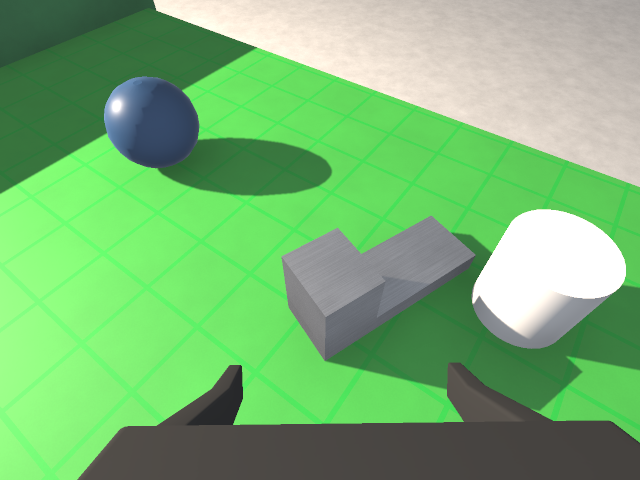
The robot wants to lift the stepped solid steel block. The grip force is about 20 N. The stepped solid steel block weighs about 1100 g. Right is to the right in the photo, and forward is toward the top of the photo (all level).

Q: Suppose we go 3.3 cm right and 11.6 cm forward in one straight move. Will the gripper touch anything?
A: No.
